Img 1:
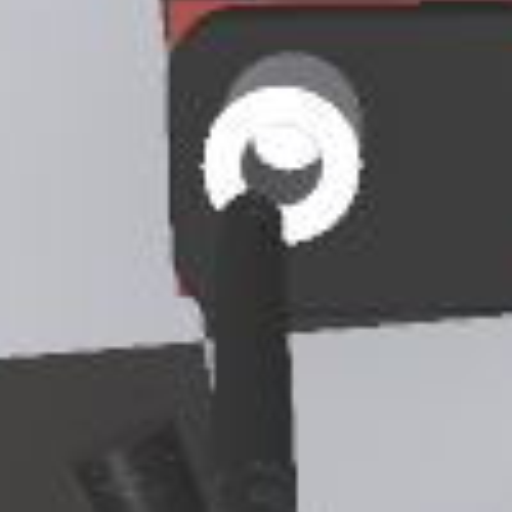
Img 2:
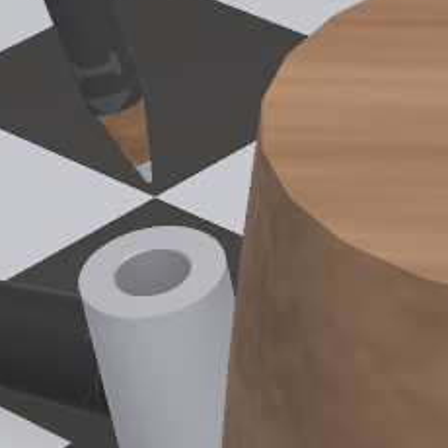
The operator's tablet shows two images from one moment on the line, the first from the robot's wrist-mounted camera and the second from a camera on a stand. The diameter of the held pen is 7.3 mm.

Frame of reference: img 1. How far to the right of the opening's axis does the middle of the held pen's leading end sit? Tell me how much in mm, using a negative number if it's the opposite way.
-3.1
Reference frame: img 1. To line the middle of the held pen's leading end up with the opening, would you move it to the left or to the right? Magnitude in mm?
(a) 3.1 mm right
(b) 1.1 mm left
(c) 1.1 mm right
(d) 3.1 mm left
a
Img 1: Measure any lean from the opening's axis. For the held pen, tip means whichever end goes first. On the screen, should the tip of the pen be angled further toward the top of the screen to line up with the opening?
No
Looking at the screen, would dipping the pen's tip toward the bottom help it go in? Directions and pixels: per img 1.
Yes
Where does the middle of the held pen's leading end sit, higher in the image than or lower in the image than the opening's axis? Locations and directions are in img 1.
lower
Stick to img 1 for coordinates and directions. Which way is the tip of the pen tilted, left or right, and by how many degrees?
Left, 3 degrees
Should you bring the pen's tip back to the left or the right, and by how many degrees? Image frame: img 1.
The right, 3°
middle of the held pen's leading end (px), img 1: [250, 189]
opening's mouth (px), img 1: [281, 165]
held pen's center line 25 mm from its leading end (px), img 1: [250, 270]
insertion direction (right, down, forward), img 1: [0.05, -0.26, 0.96]
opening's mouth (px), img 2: [152, 271]
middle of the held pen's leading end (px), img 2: [149, 180]
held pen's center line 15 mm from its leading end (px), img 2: [107, 74]
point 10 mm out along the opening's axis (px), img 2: [136, 205]
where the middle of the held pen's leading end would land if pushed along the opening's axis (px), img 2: [166, 255]
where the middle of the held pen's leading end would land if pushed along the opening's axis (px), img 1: [254, 174]
